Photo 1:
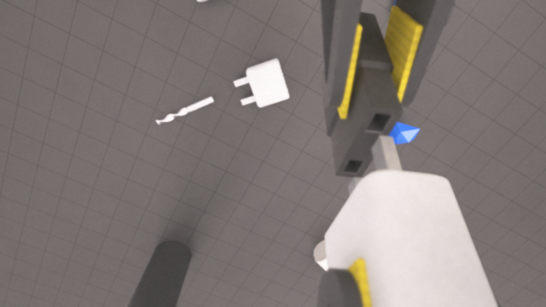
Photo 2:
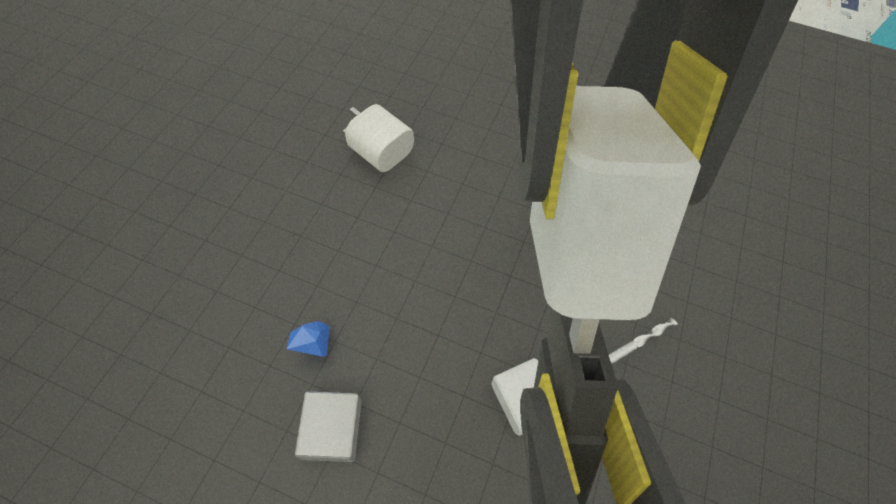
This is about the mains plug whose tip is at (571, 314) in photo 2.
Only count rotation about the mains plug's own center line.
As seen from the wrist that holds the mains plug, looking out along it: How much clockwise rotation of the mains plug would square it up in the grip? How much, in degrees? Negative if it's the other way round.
0
